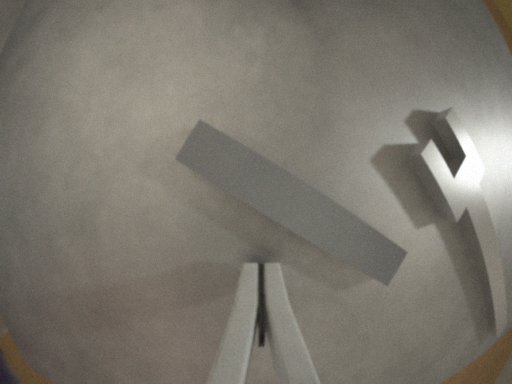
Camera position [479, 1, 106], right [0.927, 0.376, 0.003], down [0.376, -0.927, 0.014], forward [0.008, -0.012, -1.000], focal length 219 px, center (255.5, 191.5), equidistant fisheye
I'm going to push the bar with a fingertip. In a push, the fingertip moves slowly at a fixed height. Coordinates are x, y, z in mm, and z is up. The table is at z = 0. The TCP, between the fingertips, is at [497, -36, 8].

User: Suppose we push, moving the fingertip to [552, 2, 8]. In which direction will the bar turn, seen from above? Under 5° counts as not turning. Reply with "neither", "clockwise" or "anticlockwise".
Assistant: anticlockwise

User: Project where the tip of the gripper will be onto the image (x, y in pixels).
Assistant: [385, 239]

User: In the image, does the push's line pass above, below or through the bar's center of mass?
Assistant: Below it

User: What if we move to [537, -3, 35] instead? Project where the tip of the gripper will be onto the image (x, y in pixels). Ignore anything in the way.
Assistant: [390, 254]
